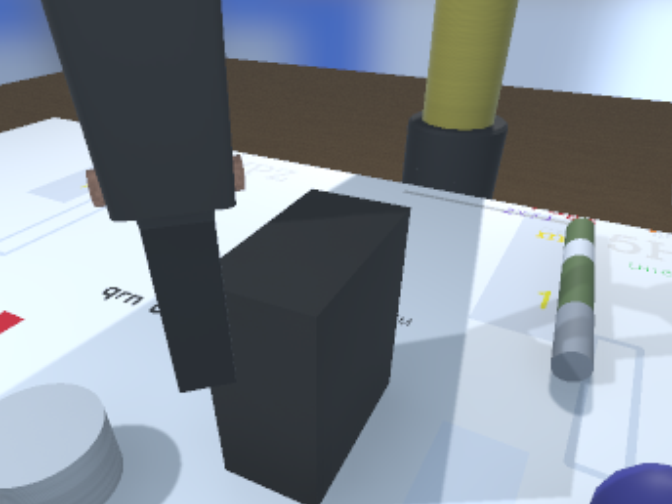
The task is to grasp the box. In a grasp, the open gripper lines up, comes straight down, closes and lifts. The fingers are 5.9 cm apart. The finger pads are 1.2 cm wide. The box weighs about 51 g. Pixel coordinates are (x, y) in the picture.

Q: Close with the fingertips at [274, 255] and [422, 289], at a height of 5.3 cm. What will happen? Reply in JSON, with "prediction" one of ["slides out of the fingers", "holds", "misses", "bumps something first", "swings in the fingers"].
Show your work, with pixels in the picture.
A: Way in: clear.
The fingers overlap it by 2.6 cm from their tips.
Width at the pads: 3.6 cm
Once gripped, the pads press on it head-on.
Weight: about 51 g
Center of mass: [314, 344], 2.9 cm horizontally from the middle of where it's gripped
The pads can hold that.
Answer: {"prediction": "holds"}
